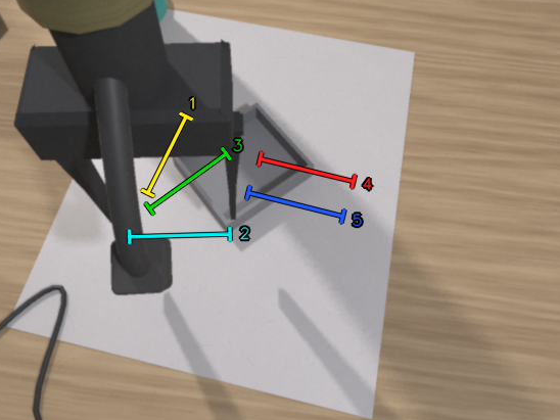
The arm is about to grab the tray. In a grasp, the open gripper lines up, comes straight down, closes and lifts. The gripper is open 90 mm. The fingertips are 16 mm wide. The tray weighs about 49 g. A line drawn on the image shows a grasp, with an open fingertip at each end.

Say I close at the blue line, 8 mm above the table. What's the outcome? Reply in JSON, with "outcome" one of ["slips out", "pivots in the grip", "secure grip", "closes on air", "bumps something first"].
{"outcome": "secure grip"}
